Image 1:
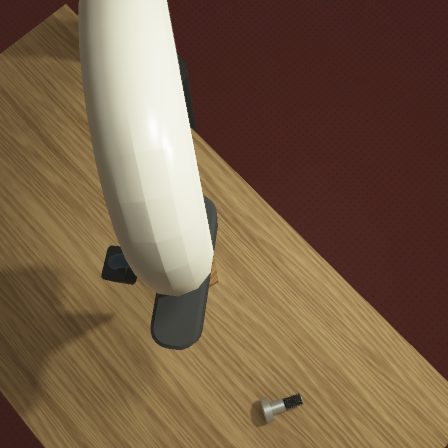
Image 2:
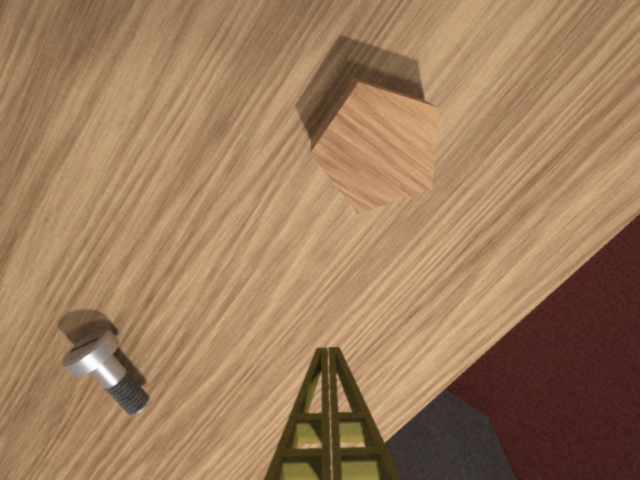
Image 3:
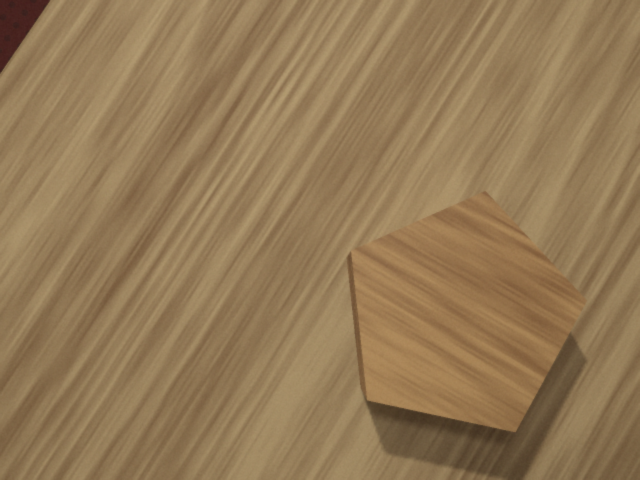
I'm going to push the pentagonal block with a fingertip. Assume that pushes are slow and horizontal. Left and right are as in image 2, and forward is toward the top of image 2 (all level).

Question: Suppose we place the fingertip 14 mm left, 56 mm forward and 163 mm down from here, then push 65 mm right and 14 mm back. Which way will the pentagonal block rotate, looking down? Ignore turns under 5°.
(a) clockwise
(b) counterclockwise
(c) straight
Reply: a
